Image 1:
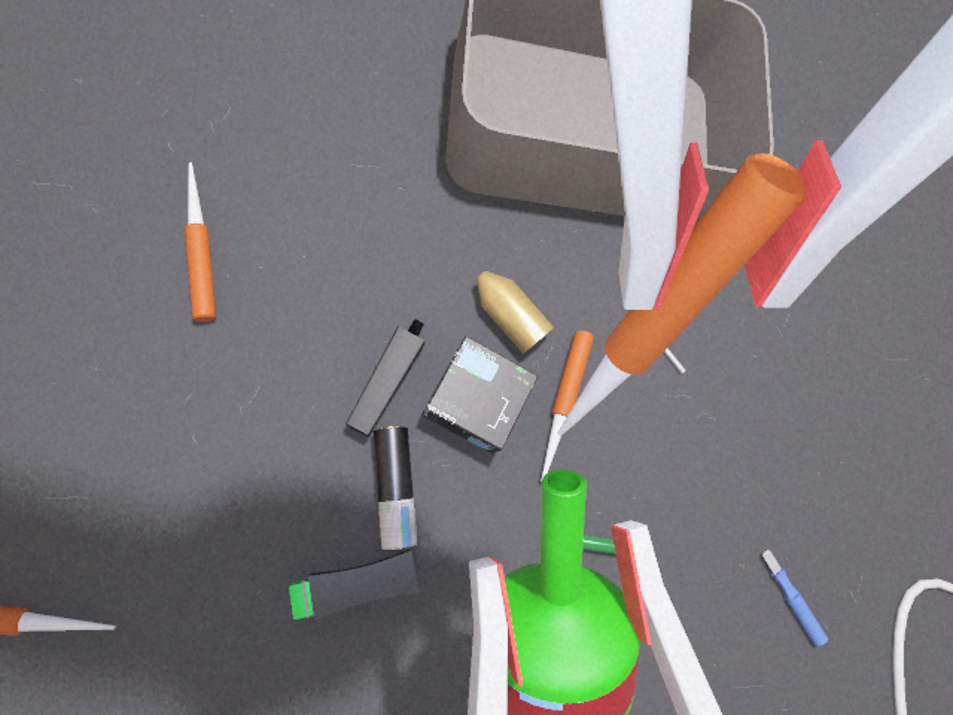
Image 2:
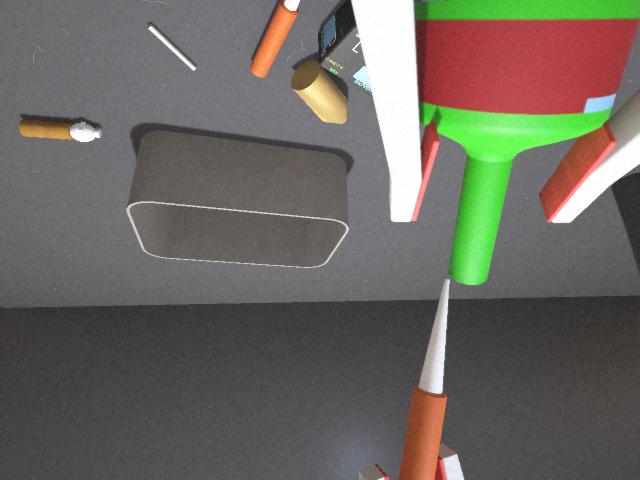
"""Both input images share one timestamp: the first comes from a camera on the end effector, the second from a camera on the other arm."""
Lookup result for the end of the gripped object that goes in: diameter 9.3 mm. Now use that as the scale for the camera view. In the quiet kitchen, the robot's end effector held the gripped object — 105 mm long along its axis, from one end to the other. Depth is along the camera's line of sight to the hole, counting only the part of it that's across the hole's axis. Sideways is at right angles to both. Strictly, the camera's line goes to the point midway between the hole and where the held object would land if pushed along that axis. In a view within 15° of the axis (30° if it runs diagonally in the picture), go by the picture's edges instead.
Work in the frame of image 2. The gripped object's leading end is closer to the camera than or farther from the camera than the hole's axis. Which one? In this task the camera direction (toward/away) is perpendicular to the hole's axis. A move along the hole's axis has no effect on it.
farther
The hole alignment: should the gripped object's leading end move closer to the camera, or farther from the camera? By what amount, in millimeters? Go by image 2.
closer, 9.7 mm
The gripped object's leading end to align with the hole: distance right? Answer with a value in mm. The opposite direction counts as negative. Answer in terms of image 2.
+7.0
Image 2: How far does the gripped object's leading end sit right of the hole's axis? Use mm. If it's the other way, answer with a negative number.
-7.0
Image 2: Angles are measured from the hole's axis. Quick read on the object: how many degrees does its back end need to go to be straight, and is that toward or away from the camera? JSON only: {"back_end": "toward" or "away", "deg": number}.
{"back_end": "away", "deg": 34}
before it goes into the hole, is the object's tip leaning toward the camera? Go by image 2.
no
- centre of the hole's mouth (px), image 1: [564, 481]
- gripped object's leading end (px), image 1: [559, 433]
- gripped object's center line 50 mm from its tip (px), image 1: [636, 343]
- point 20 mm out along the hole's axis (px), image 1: [566, 426]
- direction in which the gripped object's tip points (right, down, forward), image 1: [-0.30, 0.57, 0.76]
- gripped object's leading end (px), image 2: [447, 279]
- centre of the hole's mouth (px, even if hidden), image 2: [467, 274]
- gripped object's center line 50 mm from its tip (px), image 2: [428, 403]
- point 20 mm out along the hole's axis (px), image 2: [459, 317]
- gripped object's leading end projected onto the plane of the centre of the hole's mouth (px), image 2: [450, 258]
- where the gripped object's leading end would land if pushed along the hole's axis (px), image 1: [558, 459]
